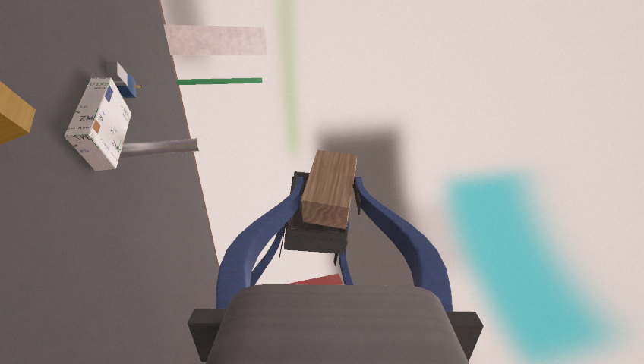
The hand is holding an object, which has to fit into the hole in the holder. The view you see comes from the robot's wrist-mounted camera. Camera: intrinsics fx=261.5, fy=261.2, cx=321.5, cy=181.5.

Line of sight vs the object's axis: 39°
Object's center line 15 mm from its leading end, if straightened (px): [333, 184]
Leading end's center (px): [330, 198]
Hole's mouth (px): [318, 199]
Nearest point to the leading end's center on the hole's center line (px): [319, 193]
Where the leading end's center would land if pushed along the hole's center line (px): [329, 204]

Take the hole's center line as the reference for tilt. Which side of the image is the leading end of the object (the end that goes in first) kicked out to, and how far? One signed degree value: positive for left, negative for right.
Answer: -7°

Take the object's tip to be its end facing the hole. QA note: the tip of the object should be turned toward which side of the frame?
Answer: Left

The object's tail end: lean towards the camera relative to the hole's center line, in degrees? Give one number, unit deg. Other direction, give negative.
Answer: +5

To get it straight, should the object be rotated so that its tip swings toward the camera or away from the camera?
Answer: Toward the camera

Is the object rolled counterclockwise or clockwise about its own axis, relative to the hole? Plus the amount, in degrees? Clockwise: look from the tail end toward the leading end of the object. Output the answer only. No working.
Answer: Clockwise, 11°

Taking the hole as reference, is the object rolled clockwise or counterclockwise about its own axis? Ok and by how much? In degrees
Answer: Clockwise, 11°
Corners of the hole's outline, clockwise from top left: [298, 174], [339, 178], [342, 230], [292, 226]

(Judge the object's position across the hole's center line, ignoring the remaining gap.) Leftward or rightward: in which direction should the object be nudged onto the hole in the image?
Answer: Leftward

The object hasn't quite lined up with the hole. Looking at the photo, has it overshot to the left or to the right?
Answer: It has overshot to the right.
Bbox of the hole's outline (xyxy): [292, 174, 342, 230]
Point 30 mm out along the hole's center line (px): [323, 171]
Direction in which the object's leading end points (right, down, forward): [0.01, 0.67, 0.74]

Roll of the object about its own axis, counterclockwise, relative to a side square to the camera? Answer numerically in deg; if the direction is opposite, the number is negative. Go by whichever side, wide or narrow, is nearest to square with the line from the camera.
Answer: -9
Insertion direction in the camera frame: [-0.13, 0.72, 0.68]

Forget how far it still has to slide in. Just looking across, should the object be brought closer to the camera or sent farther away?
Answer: farther away

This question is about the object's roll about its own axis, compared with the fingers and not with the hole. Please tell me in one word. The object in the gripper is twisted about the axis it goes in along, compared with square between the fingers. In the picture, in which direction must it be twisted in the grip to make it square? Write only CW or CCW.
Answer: CCW

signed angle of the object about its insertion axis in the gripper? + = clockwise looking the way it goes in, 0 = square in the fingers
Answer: +11°
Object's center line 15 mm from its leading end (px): [331, 185]
